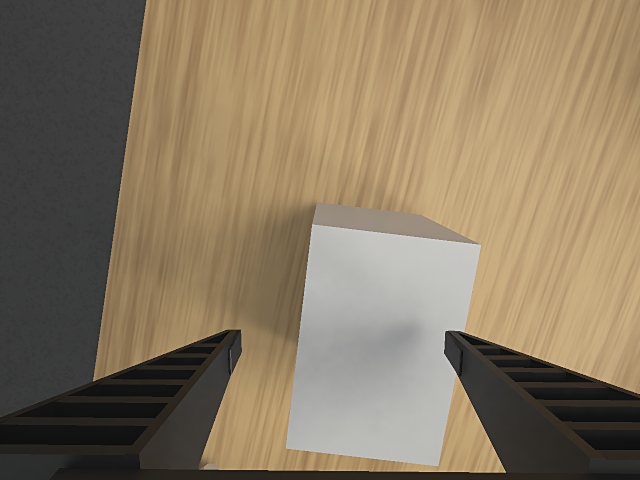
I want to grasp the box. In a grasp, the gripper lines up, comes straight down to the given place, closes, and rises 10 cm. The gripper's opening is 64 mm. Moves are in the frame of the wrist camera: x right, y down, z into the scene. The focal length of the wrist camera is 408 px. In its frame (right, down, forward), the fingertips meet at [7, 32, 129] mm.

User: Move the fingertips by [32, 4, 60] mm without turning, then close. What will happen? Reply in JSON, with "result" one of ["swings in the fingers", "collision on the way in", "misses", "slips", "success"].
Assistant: {"result": "collision on the way in"}

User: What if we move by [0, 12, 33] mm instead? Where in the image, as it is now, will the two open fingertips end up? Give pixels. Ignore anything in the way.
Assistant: [257, 350] and [418, 351]

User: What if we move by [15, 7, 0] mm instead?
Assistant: [287, 364] and [491, 365]
